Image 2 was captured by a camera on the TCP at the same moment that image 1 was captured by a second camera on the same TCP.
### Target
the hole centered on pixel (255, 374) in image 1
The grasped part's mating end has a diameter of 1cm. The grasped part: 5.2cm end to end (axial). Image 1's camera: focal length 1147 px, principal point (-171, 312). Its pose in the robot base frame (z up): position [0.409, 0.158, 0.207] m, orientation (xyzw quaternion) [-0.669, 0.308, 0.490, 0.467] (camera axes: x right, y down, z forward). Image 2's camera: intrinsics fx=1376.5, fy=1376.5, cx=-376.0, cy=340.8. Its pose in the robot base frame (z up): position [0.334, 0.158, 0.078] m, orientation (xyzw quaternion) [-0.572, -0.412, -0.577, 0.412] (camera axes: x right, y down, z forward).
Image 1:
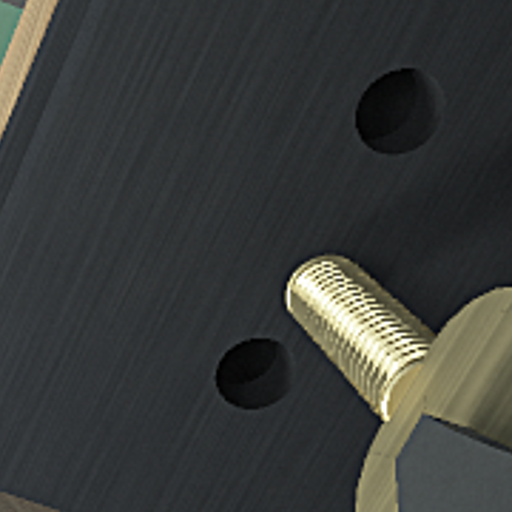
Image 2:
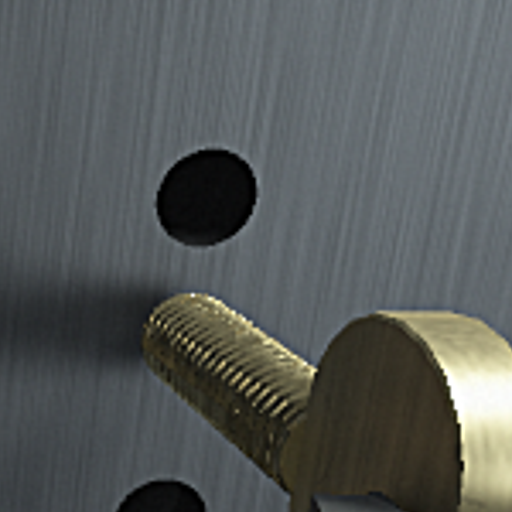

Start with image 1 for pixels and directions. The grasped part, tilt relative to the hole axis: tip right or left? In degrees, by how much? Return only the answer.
0°
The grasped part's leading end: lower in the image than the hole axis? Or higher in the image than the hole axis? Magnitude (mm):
higher, 13 mm
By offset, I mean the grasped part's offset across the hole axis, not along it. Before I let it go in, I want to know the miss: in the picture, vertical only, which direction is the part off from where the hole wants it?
Up
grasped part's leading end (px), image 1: (324, 290)
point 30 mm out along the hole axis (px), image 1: (338, 492)
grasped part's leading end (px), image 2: (184, 336)
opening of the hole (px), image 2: (206, 198)
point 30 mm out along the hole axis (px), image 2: (352, 278)
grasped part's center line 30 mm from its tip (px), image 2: (326, 449)
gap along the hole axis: 3 mm
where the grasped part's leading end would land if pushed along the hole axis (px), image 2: (175, 328)
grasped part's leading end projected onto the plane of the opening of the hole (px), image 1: (317, 282)
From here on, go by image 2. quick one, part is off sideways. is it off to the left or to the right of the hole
to the left
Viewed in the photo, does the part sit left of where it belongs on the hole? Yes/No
Yes
